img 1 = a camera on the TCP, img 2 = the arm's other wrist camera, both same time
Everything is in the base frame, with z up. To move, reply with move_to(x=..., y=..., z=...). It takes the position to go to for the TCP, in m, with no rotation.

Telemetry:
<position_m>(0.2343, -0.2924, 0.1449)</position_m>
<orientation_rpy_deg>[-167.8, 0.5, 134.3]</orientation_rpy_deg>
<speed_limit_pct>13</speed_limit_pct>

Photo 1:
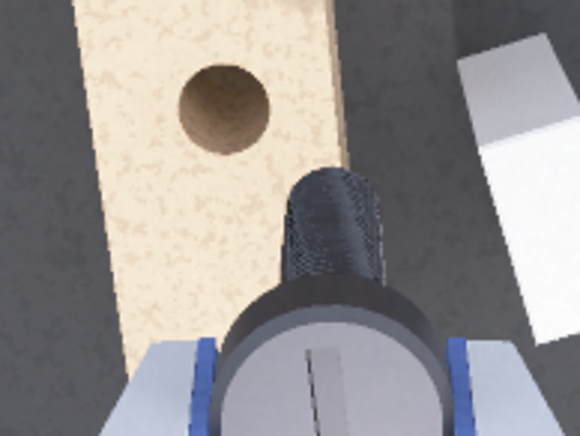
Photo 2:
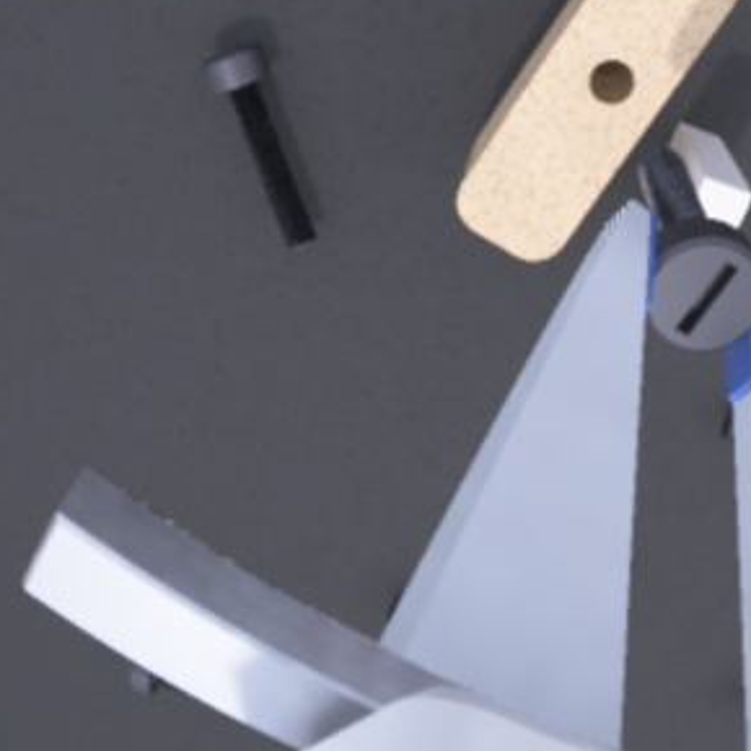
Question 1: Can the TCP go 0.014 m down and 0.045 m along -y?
move_to(x=0.2343, y=-0.3374, z=0.1309)
